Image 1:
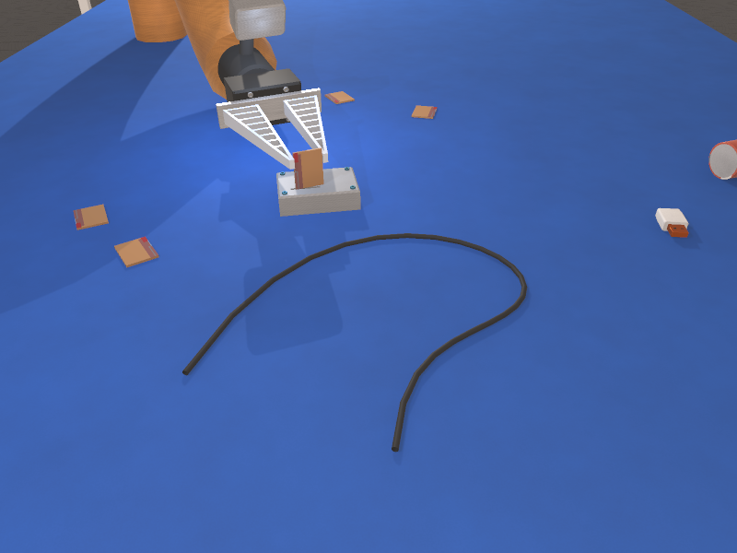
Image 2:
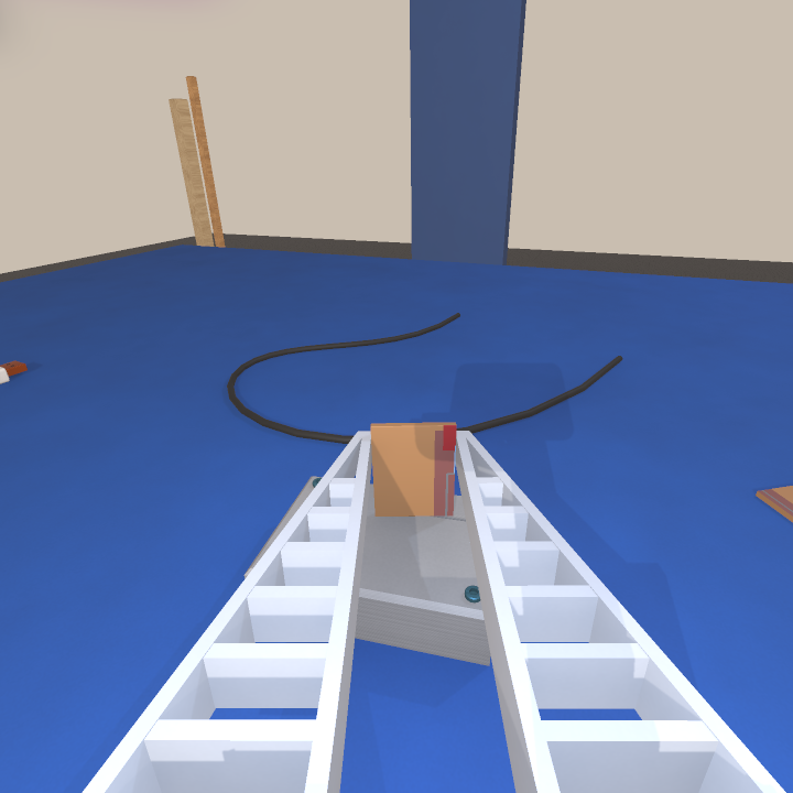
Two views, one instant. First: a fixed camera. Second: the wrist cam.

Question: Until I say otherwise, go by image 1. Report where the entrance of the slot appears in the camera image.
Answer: (305, 188)

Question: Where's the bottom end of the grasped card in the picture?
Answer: (309, 186)

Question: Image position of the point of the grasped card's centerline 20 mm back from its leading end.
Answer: (308, 164)

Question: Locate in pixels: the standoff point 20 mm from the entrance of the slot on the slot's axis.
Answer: (303, 165)

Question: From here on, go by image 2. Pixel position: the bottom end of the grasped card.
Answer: (414, 514)

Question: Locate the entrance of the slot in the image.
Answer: (427, 513)

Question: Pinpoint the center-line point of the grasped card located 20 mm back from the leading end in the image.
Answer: (413, 460)

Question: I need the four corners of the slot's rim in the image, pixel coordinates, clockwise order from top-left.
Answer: (390, 505), (466, 516), (465, 521), (388, 510)

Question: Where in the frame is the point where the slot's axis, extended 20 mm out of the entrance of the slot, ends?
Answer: (427, 459)

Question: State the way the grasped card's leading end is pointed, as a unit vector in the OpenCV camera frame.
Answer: [0.02, 0.90, 0.44]

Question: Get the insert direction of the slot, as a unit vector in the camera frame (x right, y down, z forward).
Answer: [0.02, 0.90, 0.44]

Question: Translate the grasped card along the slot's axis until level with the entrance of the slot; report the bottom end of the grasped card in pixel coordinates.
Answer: (414, 514)

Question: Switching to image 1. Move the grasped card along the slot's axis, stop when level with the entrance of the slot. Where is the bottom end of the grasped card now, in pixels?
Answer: (309, 186)

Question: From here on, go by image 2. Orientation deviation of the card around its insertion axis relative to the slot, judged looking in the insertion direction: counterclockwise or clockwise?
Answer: counterclockwise

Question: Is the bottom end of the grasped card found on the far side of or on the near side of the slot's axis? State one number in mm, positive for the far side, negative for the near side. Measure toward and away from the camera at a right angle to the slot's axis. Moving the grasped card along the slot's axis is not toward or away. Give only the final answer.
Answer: -0.8

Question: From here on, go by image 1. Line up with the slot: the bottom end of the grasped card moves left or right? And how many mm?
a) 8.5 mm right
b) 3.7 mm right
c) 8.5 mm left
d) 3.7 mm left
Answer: d

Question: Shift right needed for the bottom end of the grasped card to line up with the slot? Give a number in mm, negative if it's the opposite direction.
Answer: -3.7
